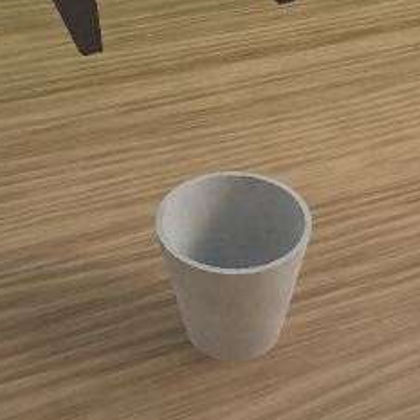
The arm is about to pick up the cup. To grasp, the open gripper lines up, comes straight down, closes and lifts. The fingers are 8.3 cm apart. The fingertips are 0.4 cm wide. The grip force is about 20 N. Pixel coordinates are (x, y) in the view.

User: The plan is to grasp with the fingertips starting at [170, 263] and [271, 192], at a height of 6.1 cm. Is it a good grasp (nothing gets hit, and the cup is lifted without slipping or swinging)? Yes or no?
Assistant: No
